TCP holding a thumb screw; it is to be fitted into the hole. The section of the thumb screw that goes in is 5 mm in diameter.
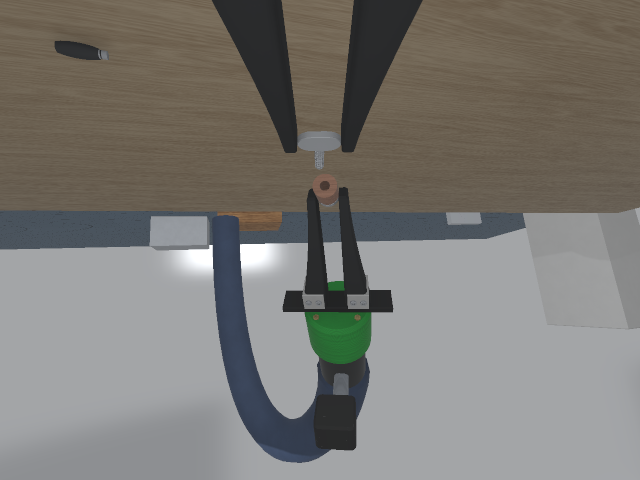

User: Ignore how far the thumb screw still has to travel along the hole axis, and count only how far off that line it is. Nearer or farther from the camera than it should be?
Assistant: farther
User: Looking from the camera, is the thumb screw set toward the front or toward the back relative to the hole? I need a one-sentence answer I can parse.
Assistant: It is set toward the back.
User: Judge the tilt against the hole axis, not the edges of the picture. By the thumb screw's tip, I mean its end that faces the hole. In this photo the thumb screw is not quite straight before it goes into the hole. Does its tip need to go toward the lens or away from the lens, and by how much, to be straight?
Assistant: Toward the lens, 2°
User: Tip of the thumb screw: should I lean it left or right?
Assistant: Right.
